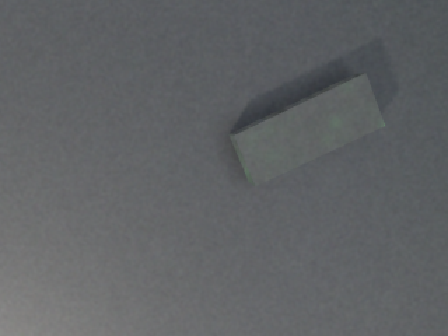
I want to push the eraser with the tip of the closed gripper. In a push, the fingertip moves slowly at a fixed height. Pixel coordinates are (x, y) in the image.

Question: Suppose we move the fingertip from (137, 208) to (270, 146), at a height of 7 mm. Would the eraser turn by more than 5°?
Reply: No

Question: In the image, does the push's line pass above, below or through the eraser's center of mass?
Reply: Through it
